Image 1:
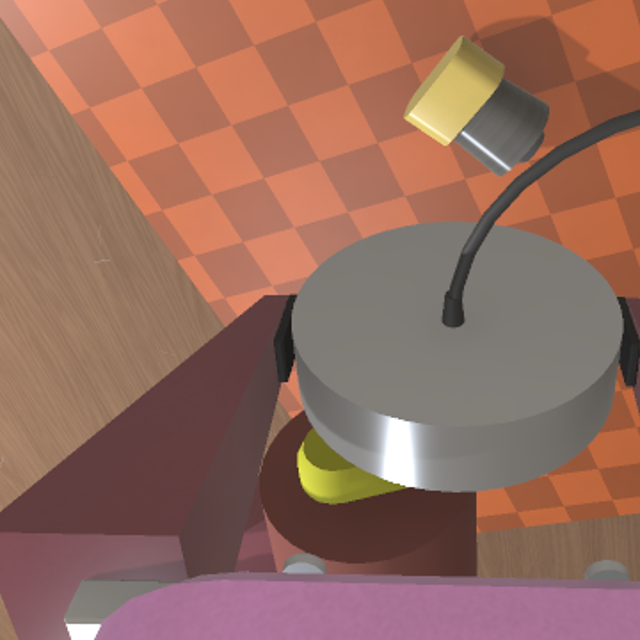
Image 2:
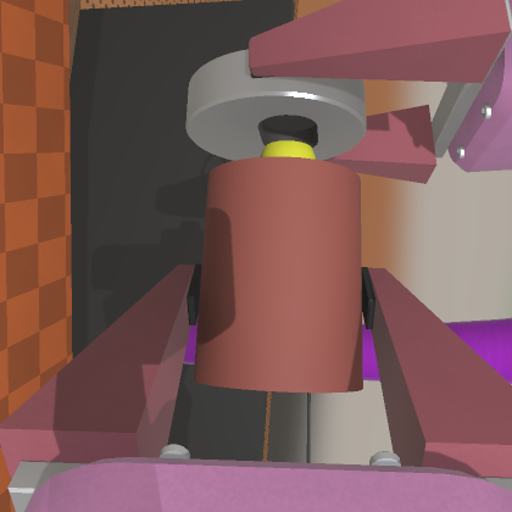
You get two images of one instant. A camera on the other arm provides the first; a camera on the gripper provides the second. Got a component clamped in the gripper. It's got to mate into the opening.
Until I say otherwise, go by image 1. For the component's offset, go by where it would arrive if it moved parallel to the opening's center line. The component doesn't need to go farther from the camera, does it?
No, it doesn't.
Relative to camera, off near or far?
Far
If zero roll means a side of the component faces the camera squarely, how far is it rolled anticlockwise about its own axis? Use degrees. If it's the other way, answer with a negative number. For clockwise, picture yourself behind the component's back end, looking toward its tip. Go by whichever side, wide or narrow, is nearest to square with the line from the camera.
-5
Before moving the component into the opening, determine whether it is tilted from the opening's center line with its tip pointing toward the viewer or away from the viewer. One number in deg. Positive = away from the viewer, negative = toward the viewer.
-1
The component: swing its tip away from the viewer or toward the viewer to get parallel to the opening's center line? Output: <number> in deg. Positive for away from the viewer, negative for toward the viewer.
1
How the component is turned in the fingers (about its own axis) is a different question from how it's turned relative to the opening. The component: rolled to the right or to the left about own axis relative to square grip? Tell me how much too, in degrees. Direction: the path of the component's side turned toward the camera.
right, 11 degrees
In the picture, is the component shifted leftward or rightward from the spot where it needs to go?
It's shifted leftward.
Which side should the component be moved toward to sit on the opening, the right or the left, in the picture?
right
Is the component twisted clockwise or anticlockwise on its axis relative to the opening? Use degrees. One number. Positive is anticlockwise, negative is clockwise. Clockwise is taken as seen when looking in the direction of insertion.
-16
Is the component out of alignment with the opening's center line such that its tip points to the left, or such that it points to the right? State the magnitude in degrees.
left, 2 degrees
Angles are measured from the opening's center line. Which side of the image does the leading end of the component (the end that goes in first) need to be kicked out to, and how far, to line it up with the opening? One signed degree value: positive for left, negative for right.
-2°
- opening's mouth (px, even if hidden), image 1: (453, 384)
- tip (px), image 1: (364, 436)
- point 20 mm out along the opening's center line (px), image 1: (452, 456)
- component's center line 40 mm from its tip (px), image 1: (378, 557)
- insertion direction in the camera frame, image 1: [-0.02, -0.88, -0.48]
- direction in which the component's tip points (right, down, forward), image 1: [-0.04, -0.86, -0.50]
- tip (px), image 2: (284, 155)
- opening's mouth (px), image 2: (288, 134)
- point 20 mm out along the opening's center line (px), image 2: (288, 189)
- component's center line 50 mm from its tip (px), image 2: (279, 321)
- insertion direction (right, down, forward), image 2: [0.02, -0.95, 0.31]
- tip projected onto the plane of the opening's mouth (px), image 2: (284, 112)
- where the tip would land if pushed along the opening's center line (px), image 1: (360, 383)
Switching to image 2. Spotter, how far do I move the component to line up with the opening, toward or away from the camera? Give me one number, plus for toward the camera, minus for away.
-18.3 mm
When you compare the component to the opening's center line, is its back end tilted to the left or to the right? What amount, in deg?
left, 1 degree
